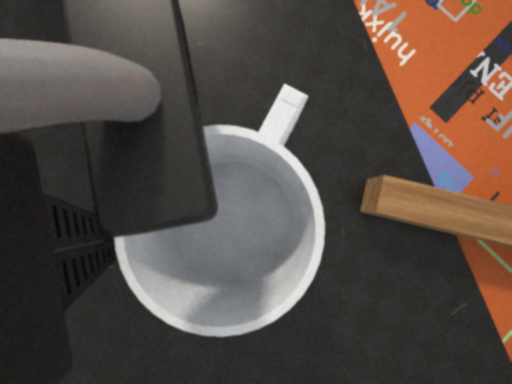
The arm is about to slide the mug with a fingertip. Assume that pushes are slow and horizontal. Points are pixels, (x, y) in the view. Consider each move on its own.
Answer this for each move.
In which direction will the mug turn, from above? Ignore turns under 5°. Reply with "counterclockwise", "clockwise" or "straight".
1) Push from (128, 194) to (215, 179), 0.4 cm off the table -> clockwise
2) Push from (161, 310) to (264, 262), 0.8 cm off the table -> counterclockwise
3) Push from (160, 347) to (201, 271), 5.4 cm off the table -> straight
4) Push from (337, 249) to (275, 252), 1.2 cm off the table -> clockwise
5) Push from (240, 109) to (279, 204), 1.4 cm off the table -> clockwise
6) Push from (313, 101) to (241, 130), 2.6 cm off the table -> counterclockwise
